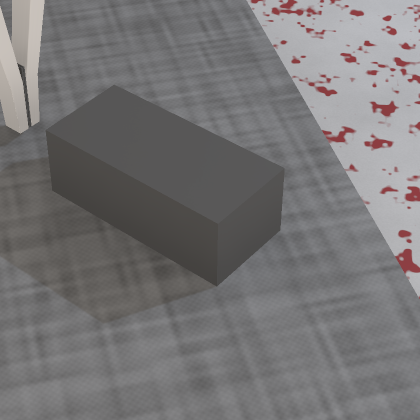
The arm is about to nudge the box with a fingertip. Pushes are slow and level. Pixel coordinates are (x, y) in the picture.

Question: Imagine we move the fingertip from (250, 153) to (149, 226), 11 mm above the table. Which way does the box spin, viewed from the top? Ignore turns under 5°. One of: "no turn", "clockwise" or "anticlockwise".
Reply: clockwise
